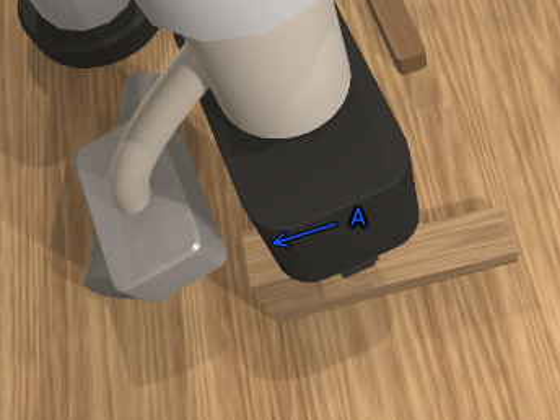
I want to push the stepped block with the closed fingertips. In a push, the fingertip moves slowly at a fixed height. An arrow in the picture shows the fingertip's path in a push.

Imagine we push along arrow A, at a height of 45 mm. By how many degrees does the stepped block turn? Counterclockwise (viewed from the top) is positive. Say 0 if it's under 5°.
11
